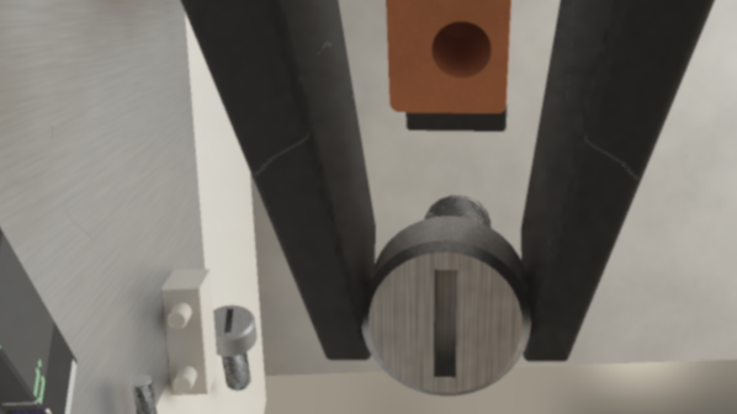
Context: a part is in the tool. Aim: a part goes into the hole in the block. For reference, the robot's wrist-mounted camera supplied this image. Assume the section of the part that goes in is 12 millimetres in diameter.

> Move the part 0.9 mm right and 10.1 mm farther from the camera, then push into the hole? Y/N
No. That move goes the wrong way. Swing the part's rear end 2 degrees right and 15 degrees farther from the camera, pivoting on its tip. Move the part 0.9 mm right and 10.1 mm closer to the camera. Then push it straight in.
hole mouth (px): (461, 50)
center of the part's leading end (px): (457, 226)
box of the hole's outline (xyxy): [431, 21, 491, 77]
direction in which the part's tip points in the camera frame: [0.03, -0.39, 0.92]
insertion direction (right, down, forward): [-0.01, -0.62, 0.78]
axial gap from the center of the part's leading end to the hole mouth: 50.4 mm
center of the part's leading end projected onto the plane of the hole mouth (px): (457, 95)
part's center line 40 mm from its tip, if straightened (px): (456, 385)
